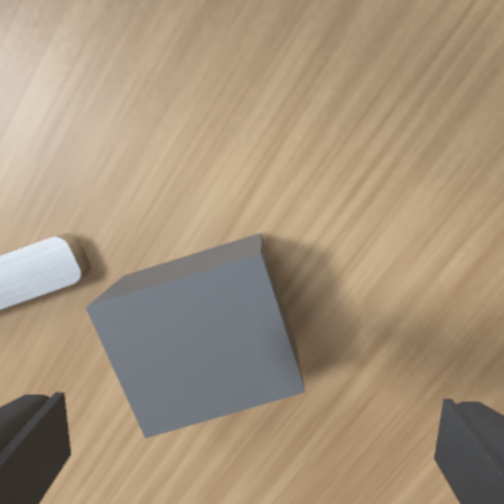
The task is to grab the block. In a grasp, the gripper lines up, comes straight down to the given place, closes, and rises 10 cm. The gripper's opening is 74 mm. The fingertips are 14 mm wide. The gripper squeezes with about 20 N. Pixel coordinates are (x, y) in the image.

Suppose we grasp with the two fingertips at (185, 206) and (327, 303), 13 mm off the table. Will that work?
No
